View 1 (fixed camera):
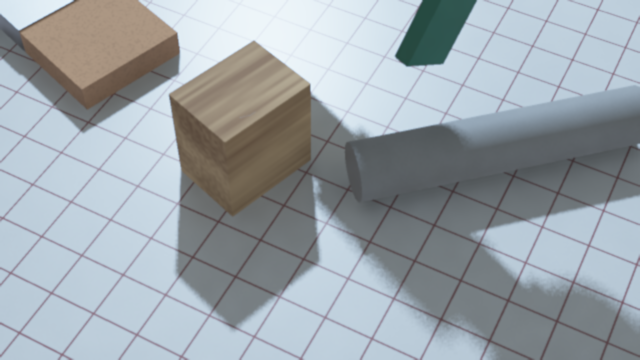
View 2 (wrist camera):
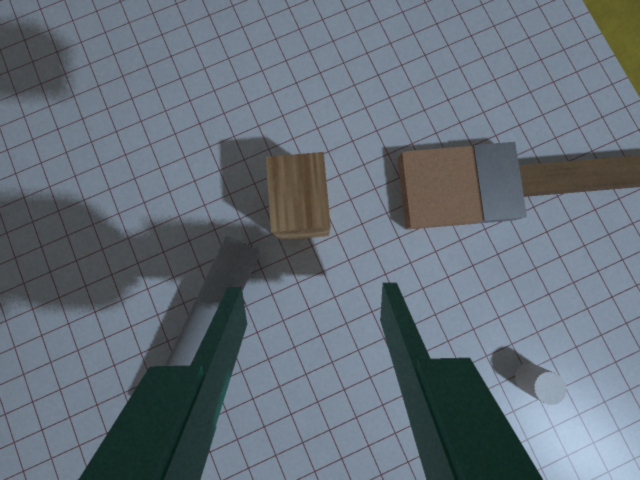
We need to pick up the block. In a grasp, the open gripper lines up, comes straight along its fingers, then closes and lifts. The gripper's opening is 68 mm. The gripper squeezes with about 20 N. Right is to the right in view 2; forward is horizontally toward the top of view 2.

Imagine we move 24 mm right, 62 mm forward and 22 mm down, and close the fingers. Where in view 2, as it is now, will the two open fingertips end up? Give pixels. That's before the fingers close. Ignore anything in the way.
[297, 194] and [413, 191]

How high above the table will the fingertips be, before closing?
21 mm

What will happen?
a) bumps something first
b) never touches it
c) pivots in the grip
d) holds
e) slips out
a
